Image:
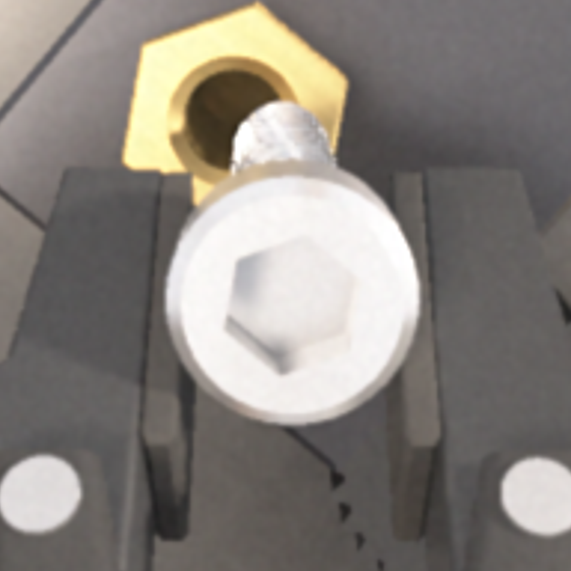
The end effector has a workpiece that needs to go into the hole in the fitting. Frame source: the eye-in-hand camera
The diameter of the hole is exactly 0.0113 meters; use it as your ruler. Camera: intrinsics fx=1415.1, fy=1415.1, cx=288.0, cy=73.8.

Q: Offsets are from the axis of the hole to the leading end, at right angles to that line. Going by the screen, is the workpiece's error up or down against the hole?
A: The error is down on the screen.
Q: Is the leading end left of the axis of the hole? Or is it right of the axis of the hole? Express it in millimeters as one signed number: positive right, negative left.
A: 5.3
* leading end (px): (282, 147)
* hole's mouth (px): (233, 122)
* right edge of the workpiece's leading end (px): (327, 146)
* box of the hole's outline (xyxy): [181, 70, 286, 174]
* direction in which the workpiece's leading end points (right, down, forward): [-0.01, -0.10, 1.00]
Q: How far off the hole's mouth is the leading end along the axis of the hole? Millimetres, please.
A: Can't tell exactly from nearly end-on: about 0 to 11 mm. A look from the side would settle it.
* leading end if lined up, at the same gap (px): (233, 124)
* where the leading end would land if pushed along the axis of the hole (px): (282, 144)
